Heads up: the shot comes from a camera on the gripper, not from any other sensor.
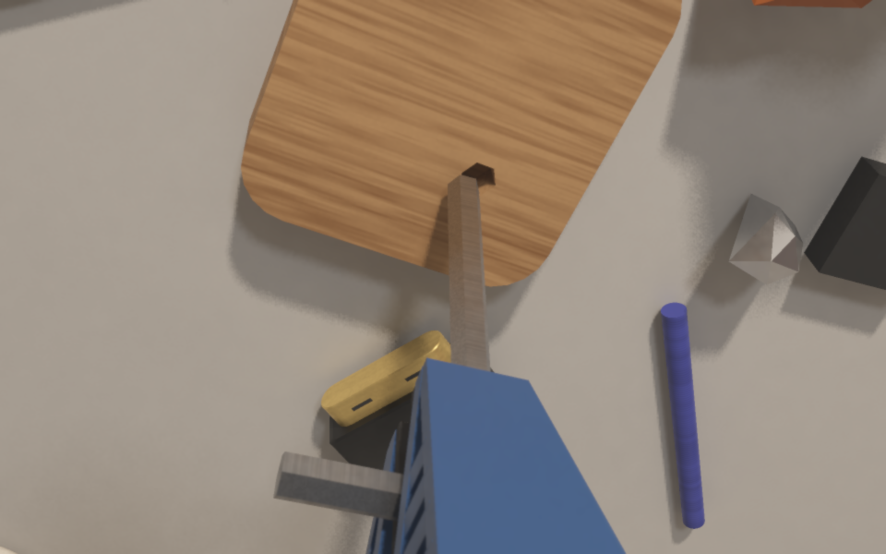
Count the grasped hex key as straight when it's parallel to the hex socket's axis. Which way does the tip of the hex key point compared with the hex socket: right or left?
Right
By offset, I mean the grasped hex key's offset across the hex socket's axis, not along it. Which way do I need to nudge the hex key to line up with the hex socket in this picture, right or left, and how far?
Right, 3.1 mm
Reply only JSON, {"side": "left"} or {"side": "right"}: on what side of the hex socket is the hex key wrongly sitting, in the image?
{"side": "left"}
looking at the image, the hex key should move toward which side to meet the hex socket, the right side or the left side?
the right side
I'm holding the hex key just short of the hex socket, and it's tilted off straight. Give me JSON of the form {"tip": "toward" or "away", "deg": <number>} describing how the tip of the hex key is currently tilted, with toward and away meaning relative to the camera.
{"tip": "toward", "deg": 6}
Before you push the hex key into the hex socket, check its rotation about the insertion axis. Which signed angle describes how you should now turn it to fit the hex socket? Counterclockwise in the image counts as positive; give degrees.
-7°
